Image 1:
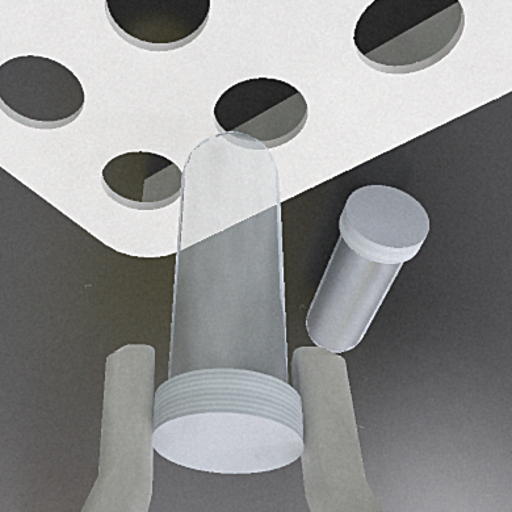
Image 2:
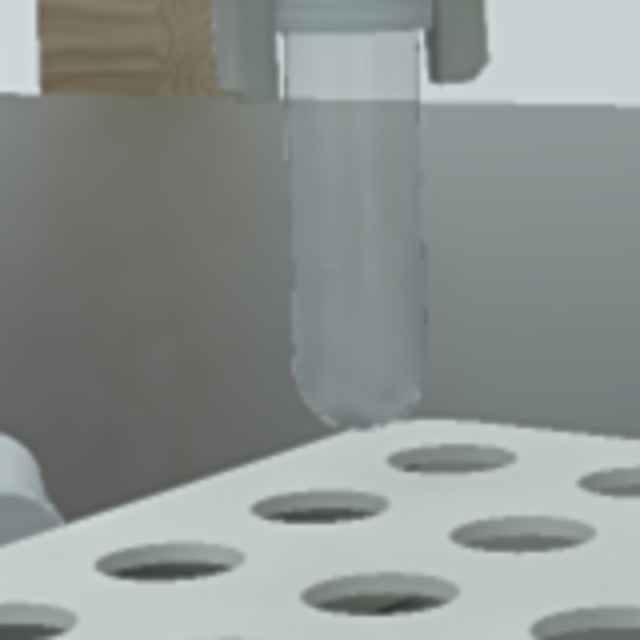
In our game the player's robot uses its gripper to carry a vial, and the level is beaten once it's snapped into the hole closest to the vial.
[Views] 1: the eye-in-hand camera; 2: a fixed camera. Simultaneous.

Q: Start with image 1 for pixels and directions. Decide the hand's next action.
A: Swing the vial's rear end 2° nearer to the camera, pivoting on its tip. Shift the vial 5 mm to the right and 1 mm further from the camera. Then push it straight in.

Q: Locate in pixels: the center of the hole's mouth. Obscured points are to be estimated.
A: [260, 115]

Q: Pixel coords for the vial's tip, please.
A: [230, 146]

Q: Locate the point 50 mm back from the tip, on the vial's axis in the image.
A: [226, 426]

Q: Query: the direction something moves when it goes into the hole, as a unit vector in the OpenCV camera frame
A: [0.07, -0.75, 0.65]

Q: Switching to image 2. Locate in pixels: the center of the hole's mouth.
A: [320, 506]

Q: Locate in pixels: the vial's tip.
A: [363, 429]

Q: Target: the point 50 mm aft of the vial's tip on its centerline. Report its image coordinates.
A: [349, 3]

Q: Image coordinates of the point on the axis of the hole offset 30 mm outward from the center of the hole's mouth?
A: [312, 254]

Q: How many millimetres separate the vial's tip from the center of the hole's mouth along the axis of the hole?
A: 9 mm

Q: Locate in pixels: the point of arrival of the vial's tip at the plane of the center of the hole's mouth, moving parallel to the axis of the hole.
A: [365, 503]

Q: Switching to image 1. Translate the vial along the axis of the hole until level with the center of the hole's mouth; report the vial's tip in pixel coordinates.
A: [230, 111]
